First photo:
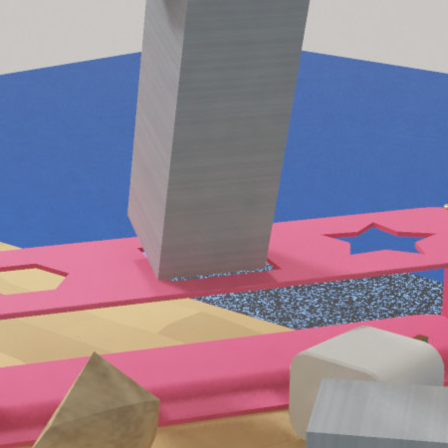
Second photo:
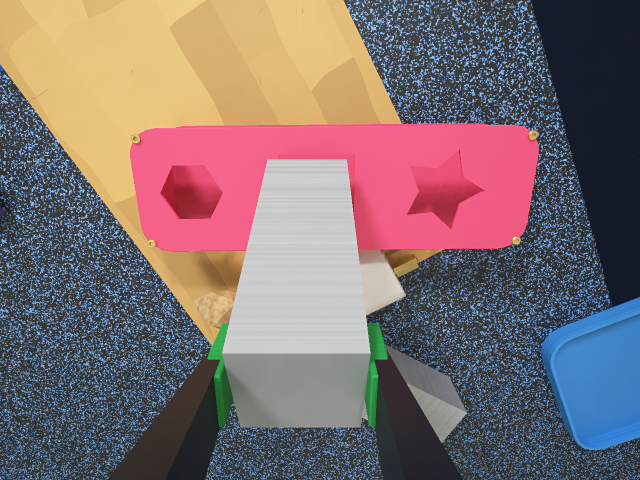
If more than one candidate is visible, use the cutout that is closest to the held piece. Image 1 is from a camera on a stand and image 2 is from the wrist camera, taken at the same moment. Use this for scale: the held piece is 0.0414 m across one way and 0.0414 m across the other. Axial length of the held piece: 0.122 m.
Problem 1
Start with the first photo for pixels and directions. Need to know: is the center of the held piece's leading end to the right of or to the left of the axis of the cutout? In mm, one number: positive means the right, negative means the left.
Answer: -4.7

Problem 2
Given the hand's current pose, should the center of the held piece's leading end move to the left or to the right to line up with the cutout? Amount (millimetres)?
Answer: 4.7 mm right
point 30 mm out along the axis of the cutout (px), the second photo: [316, 203]
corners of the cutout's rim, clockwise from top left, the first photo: [137, 248], [241, 237], [282, 269], [171, 281]
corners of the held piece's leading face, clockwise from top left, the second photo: [267, 159], [346, 159], [343, 224], [273, 224]
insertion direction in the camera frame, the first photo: [0.01, 0.93, 0.37]

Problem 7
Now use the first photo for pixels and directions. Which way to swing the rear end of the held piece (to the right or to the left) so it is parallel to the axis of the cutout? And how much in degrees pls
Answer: 6° left

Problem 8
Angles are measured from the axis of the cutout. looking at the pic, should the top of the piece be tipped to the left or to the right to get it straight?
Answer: left
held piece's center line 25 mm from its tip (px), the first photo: [202, 185]
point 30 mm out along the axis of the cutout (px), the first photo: [207, 180]
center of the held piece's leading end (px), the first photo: [195, 241]
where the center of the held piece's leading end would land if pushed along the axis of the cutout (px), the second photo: [308, 191]
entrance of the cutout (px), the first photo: [207, 258]

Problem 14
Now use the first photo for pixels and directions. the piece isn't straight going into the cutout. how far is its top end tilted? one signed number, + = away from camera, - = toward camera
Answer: -19°

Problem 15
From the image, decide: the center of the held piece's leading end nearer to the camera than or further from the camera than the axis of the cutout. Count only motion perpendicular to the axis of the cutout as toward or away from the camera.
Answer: nearer

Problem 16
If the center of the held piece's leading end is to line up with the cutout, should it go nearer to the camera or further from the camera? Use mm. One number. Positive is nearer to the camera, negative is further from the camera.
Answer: -1.3
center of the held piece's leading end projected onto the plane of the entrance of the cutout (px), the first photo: [195, 259]
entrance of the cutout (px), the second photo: [316, 192]
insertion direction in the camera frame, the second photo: [0.00, -0.32, 0.95]

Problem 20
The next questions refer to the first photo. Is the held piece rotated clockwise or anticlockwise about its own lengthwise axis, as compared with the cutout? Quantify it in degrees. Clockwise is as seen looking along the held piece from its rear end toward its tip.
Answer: 0°
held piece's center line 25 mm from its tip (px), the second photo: [306, 219]
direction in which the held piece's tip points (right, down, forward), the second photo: [0.00, -0.62, 0.78]

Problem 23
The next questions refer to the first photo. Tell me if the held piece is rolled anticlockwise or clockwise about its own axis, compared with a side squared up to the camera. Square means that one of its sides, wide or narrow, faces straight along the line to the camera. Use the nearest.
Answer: anticlockwise
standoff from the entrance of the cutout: 7.2 mm
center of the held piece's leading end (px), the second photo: [307, 193]
